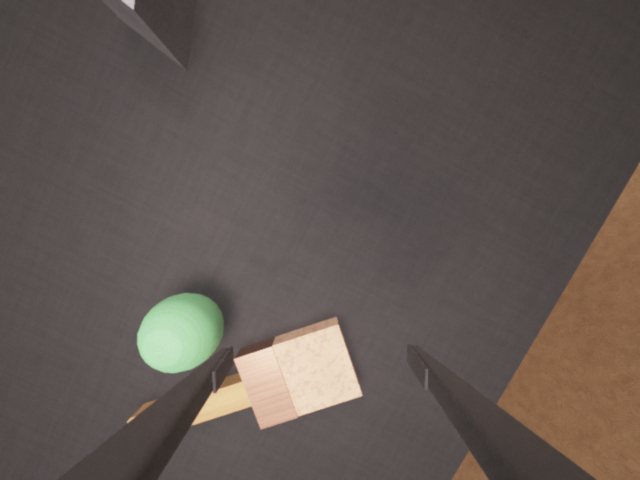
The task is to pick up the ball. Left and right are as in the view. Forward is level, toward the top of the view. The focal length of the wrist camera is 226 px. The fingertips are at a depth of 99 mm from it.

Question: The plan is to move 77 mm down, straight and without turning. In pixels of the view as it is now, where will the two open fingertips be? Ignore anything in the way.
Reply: (270, 297) and (368, 295)

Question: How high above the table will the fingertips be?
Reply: -19 mm

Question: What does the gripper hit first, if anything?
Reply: The table
